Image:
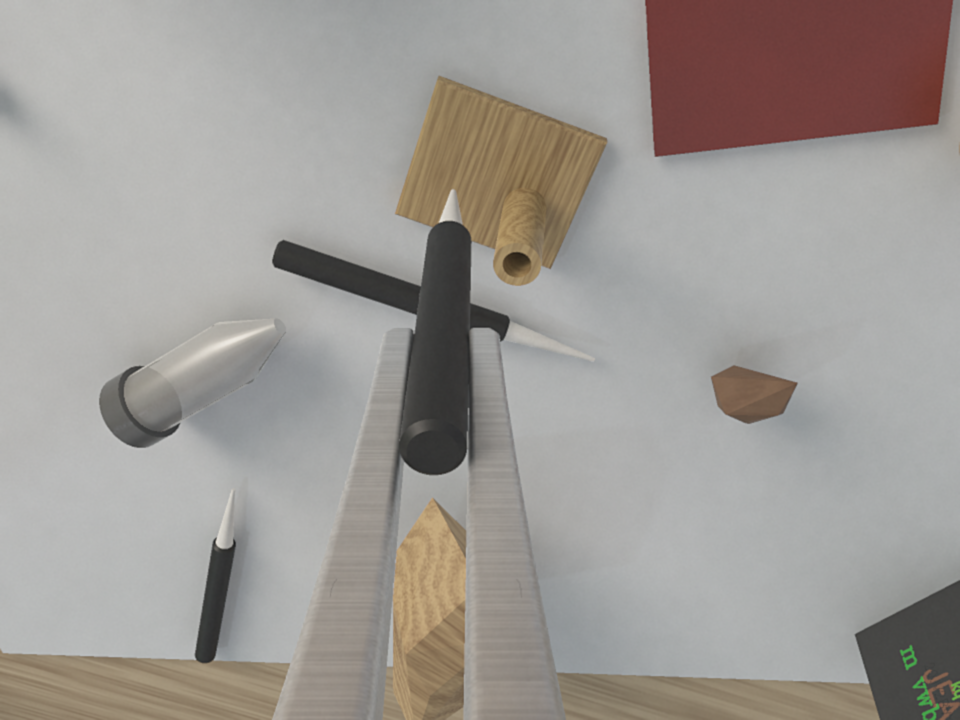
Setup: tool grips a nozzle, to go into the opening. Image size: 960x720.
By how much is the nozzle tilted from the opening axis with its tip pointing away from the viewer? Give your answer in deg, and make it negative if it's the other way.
6

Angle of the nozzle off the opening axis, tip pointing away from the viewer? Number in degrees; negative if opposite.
6

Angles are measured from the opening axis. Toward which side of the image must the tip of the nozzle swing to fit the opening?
Right

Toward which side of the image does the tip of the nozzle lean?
Left

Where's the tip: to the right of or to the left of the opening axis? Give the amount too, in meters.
left, 0.018 m

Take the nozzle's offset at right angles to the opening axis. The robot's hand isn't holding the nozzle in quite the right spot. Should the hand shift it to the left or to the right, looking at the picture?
It should shift it to the right.

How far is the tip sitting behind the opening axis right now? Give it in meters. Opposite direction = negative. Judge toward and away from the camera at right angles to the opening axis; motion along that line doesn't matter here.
-0.020

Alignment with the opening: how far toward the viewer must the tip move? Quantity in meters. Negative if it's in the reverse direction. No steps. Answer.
-0.020
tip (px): (453, 192)
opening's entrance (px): (517, 264)
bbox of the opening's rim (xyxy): [502, 251, 531, 277]
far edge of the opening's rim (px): (514, 277)
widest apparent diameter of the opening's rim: 29 px
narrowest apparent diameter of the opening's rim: 26 px
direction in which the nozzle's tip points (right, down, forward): [0.00, -0.49, 0.87]
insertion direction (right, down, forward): [0.10, -0.56, 0.82]
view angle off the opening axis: 29 degrees
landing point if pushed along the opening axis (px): (458, 173)
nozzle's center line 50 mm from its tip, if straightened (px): (418, 310)
